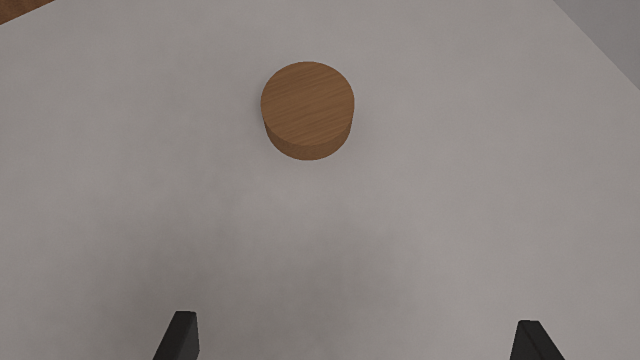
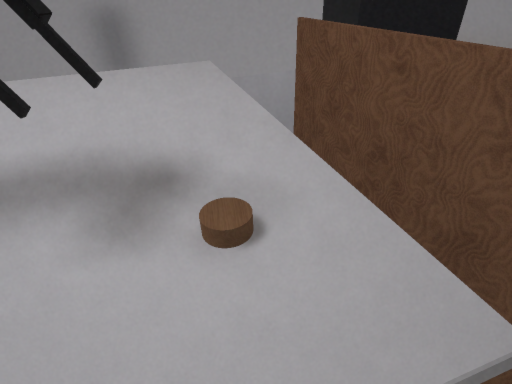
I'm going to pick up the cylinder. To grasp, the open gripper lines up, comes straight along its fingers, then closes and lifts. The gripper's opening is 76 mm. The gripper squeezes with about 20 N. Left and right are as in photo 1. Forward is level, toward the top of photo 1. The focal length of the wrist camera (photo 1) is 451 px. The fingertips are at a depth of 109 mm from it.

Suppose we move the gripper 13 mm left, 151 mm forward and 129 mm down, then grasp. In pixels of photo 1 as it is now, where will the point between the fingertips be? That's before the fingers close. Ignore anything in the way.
(311, 76)

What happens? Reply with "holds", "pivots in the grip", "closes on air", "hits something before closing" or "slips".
holds

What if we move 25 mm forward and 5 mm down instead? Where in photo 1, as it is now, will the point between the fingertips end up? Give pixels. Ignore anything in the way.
(352, 239)

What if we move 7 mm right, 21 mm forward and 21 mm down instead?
(370, 262)
